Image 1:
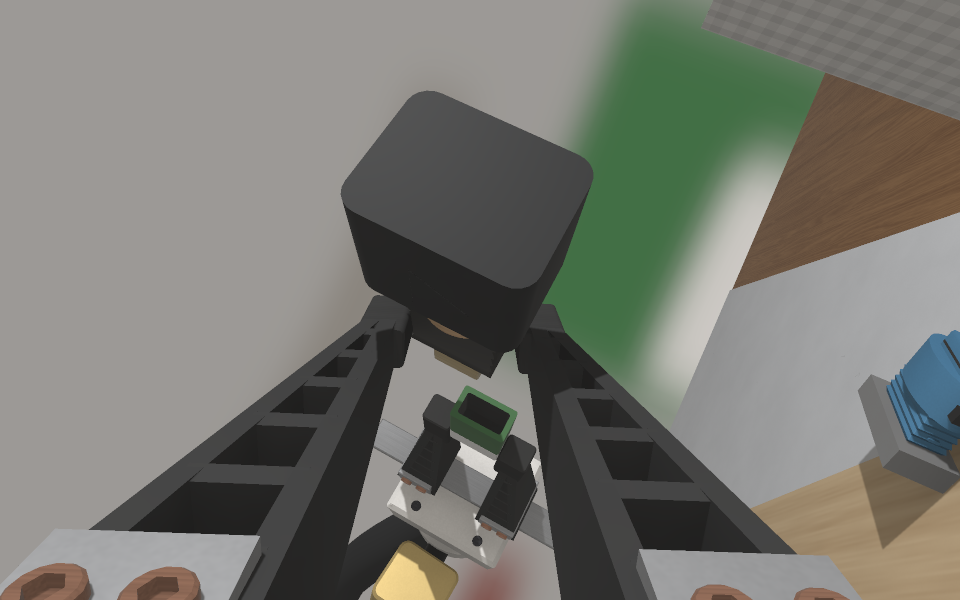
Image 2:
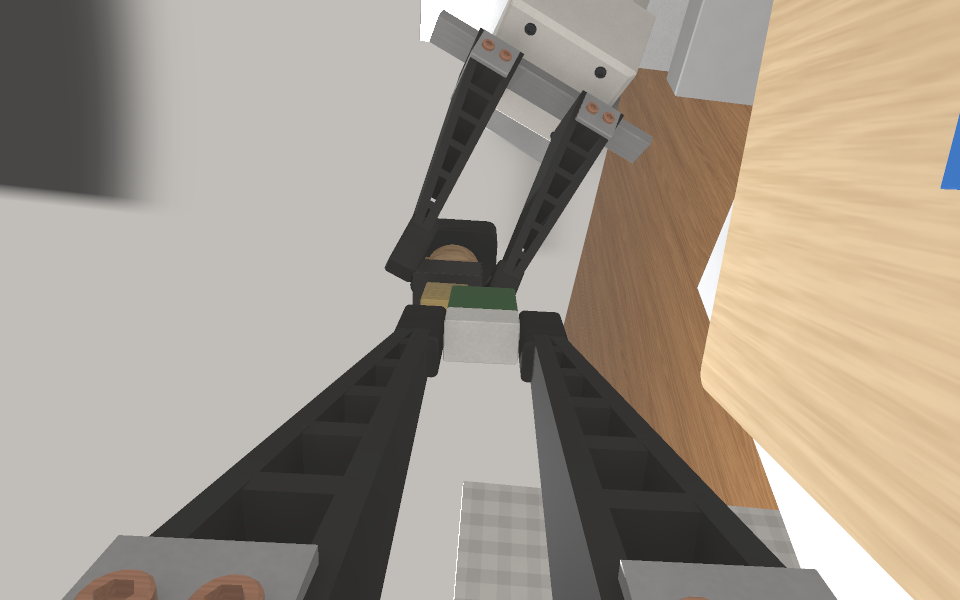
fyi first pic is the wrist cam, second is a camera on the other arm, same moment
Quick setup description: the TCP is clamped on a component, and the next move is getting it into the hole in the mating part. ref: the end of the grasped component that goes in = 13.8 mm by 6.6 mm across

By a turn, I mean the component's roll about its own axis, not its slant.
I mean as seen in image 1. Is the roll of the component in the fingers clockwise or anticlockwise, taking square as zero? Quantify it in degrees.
clockwise, 26°
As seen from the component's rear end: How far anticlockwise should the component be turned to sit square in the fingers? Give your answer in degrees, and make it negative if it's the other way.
26
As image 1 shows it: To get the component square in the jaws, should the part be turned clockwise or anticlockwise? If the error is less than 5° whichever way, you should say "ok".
anticlockwise
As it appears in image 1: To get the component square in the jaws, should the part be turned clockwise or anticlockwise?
anticlockwise
